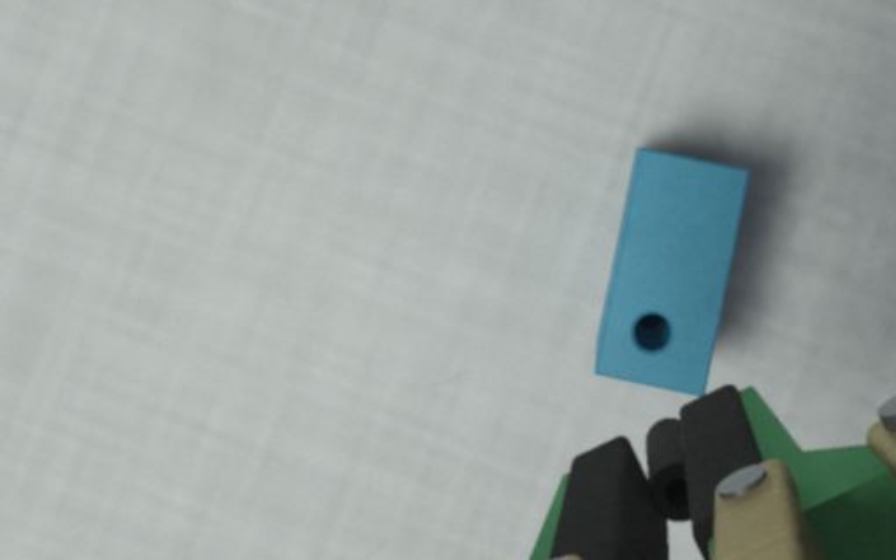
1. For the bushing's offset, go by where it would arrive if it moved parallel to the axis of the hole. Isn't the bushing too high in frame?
No

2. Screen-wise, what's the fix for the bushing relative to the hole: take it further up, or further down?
Take it further up on the screen.

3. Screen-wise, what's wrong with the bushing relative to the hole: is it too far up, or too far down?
It's too far down on the screen.
